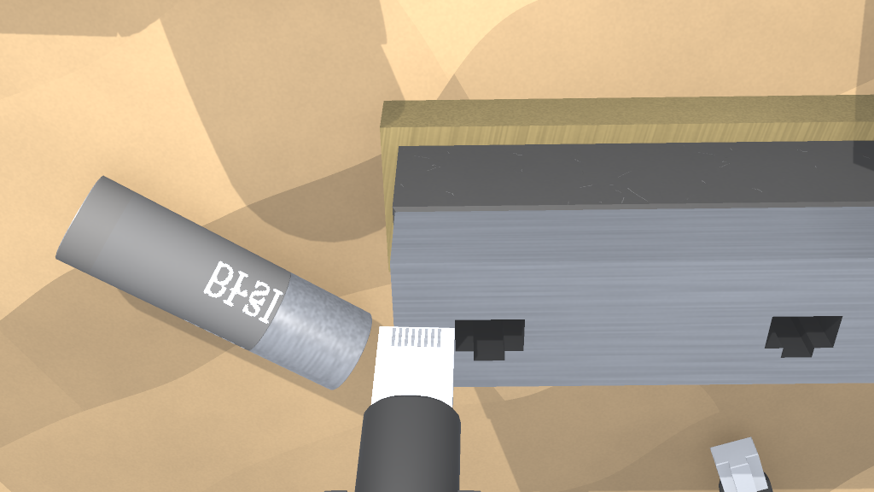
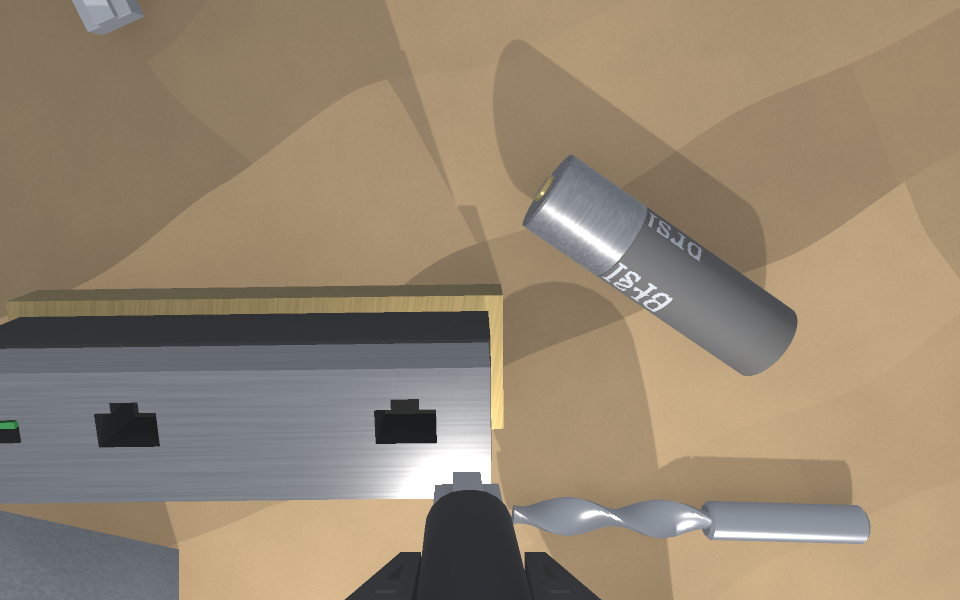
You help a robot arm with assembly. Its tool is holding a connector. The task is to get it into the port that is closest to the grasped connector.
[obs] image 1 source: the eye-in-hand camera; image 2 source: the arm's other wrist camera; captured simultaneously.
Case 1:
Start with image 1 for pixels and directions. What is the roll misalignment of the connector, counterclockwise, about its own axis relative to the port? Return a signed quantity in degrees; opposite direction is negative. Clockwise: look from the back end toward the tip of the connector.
-1
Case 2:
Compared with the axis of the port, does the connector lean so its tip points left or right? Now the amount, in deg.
2° right
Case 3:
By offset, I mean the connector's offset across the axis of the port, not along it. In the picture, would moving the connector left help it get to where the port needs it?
No
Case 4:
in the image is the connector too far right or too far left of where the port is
too far left
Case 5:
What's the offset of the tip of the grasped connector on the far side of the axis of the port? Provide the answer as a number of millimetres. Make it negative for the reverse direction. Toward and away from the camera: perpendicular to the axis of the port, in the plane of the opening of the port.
-9.5
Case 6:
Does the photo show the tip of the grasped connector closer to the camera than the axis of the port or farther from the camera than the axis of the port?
Closer
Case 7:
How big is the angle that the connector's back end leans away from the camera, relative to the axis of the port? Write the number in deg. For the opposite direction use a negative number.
12
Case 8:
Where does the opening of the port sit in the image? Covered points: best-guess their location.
x=489, y=335
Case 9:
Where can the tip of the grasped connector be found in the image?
x=417, y=339
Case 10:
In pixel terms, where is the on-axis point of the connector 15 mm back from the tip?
x=412, y=420
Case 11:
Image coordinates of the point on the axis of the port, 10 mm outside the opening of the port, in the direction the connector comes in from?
x=492, y=374
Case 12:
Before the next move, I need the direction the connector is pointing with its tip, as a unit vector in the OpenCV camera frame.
[0.03, -0.71, 0.70]
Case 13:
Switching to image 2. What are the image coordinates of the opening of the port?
x=405, y=426
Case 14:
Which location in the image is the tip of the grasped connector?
x=466, y=501
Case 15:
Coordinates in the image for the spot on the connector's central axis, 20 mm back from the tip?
x=469, y=543
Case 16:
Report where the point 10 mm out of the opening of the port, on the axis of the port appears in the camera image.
x=400, y=449
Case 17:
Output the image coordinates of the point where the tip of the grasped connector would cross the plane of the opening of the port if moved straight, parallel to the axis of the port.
x=467, y=470
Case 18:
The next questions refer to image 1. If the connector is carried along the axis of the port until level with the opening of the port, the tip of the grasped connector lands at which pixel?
x=419, y=293
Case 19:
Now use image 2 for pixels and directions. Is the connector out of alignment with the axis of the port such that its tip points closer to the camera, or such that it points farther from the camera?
Farther
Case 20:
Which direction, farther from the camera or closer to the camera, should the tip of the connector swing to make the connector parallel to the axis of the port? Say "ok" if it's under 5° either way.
Closer
